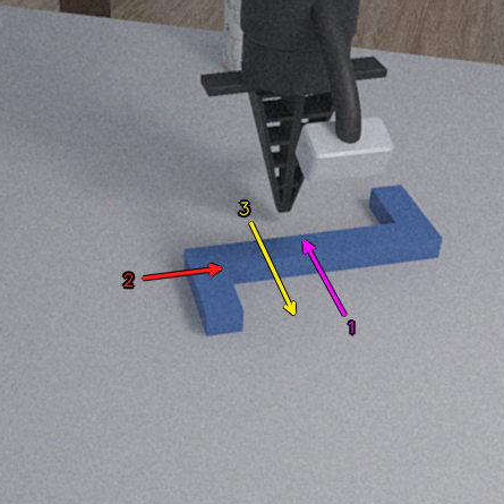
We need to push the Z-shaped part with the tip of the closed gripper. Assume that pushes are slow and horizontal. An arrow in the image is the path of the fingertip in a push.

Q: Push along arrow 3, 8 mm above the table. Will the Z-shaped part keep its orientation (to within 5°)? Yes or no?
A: No
